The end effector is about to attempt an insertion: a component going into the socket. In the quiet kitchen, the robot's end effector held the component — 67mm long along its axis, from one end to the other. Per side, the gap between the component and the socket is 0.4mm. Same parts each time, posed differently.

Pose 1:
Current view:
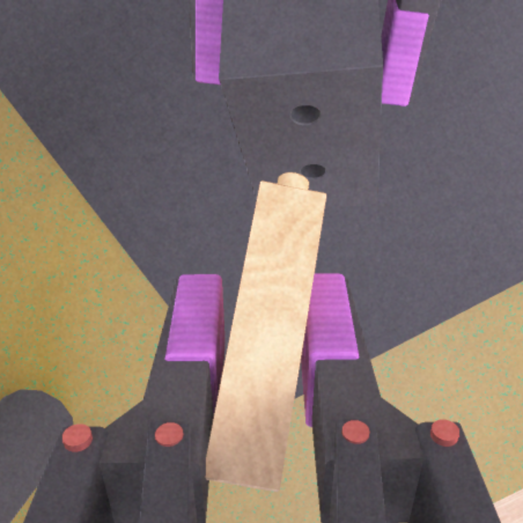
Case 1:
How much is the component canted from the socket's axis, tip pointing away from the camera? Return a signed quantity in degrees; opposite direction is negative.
-5
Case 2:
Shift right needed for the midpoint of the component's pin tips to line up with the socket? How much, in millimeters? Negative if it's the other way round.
6.0
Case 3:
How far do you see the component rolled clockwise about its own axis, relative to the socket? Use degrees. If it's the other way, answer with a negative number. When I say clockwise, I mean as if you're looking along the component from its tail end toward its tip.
13
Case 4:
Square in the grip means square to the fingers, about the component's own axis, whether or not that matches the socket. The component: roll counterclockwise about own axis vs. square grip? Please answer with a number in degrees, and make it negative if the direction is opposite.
-4
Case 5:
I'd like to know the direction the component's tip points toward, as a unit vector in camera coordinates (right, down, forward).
[0.16, -0.94, 0.31]

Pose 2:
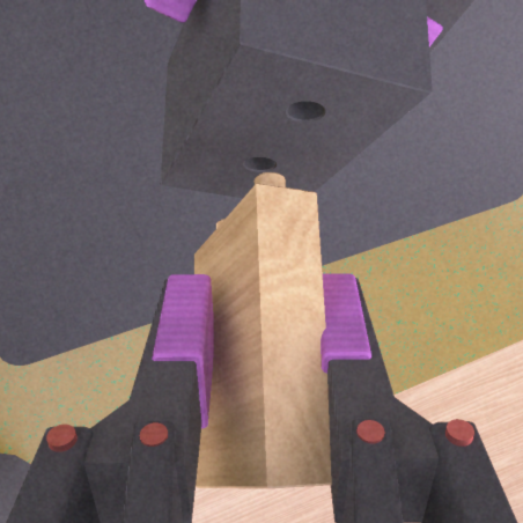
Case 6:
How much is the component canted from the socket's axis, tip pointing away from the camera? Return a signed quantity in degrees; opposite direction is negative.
2
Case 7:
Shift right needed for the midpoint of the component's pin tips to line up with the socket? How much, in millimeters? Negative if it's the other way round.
7.7
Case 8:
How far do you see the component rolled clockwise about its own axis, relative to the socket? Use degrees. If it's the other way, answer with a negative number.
1
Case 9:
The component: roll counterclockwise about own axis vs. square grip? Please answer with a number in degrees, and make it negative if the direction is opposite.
-22
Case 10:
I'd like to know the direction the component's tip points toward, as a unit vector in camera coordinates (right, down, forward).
[-0.05, -0.95, 0.30]

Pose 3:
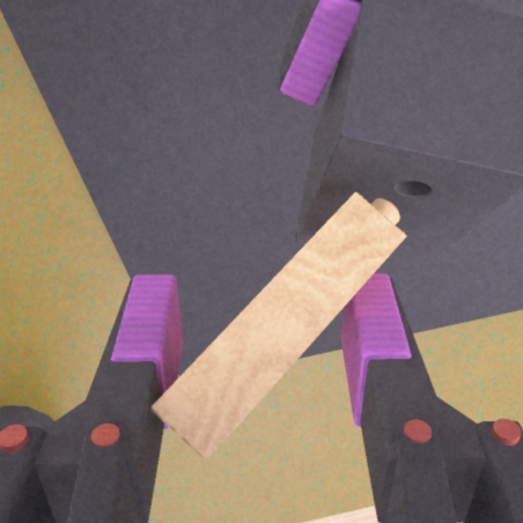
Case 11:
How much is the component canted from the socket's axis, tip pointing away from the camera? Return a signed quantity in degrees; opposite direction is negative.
8
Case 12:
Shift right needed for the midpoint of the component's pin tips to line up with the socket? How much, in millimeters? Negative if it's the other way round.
4.8
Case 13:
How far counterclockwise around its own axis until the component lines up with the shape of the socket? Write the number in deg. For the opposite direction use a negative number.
0
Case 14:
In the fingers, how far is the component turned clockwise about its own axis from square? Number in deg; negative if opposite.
7
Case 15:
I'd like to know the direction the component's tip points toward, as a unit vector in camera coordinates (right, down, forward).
[0.66, -0.70, 0.28]

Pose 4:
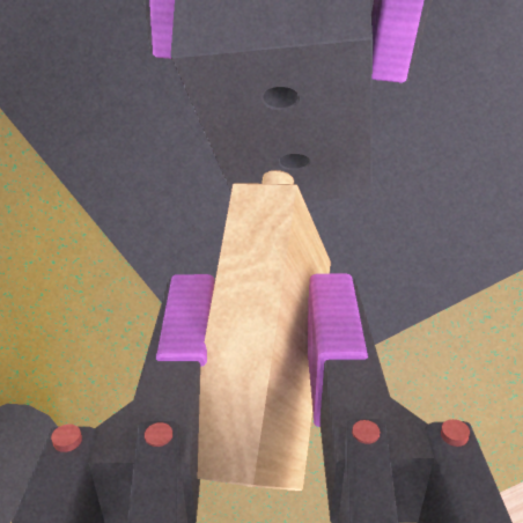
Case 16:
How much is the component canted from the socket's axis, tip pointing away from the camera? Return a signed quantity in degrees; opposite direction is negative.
-2
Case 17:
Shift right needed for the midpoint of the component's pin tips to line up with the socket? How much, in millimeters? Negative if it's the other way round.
-0.7
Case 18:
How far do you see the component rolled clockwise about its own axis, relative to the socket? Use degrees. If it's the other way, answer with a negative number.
-5
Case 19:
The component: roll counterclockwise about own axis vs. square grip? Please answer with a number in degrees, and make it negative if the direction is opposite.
15
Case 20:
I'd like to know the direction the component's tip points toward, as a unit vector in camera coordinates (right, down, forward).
[0.14, -0.94, 0.31]

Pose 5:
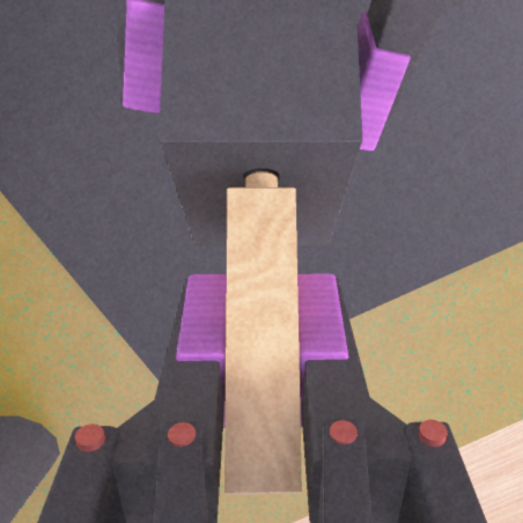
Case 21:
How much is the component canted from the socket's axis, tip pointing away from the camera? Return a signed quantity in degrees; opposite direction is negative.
0
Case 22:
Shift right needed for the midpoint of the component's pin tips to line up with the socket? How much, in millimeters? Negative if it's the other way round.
0.0
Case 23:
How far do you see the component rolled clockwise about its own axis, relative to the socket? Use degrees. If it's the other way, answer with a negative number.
0
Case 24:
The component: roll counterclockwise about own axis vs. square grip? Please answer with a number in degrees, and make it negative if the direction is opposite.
0
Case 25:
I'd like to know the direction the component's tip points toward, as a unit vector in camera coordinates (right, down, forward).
[-0.01, -0.96, 0.26]

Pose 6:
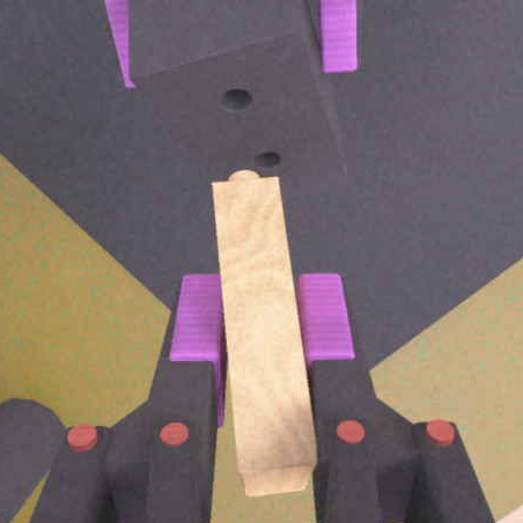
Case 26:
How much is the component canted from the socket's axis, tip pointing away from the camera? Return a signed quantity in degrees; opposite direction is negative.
0
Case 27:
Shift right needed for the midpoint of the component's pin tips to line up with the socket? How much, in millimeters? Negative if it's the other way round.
4.0
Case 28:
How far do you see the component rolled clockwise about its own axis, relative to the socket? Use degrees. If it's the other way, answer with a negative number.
16
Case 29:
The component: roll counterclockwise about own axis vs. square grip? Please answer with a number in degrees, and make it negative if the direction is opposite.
0
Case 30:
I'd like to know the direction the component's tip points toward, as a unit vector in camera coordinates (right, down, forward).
[-0.12, -0.90, 0.41]

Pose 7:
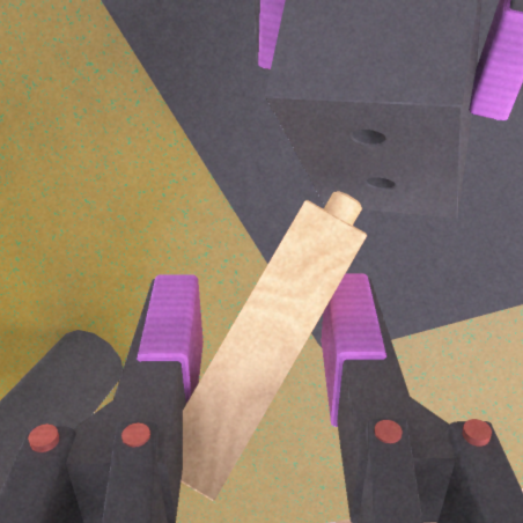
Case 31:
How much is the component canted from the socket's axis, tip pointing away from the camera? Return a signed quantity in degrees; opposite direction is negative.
-6
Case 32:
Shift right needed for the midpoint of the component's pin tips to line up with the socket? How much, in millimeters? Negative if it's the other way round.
5.6
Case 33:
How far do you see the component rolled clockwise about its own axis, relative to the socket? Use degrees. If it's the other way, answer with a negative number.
16
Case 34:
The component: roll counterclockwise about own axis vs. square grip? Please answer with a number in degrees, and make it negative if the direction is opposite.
3
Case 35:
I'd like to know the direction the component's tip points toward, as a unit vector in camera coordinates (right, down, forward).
[0.50, -0.86, 0.06]

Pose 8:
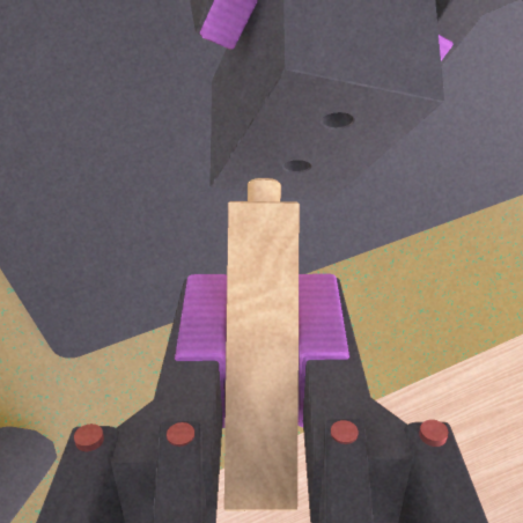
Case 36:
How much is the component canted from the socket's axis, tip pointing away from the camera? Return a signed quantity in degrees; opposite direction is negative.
-10
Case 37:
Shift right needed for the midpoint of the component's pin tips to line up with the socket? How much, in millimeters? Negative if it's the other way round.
13.5
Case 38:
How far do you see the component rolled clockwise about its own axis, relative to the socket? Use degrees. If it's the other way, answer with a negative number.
-19
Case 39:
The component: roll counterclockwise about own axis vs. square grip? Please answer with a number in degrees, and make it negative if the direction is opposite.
0
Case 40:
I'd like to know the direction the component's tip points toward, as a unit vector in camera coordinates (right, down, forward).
[0.01, -1.00, 0.09]
